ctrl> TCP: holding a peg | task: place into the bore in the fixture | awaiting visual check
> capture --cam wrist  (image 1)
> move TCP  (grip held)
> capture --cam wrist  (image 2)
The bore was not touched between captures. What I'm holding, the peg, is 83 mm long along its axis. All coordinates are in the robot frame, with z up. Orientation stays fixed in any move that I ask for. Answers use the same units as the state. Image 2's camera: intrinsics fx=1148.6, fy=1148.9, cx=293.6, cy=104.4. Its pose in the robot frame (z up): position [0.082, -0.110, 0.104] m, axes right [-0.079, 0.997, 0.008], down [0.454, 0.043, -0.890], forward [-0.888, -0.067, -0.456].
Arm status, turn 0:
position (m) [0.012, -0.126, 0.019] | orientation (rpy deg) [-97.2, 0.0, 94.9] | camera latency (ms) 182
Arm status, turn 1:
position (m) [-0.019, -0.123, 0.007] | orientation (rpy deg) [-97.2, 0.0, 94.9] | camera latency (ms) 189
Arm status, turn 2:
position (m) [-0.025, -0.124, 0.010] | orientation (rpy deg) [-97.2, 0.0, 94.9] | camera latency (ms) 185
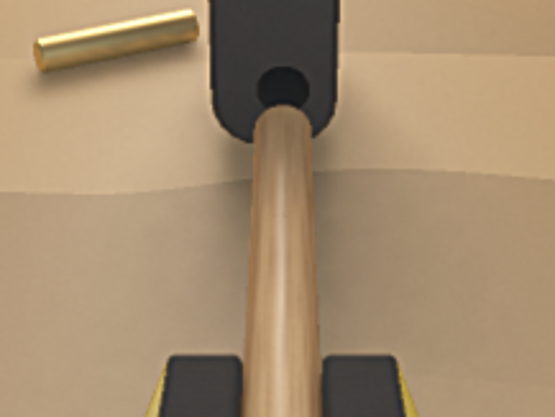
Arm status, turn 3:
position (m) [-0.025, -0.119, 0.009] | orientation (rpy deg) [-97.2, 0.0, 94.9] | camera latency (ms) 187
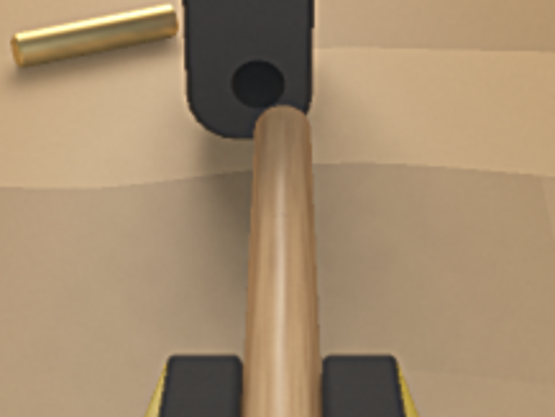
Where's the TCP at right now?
[-0.025, -0.119, 0.009]
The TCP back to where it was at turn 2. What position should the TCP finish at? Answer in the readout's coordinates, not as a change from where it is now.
[-0.025, -0.124, 0.010]
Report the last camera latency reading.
187 ms
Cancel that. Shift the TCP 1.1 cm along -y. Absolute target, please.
[-0.025, -0.130, 0.009]
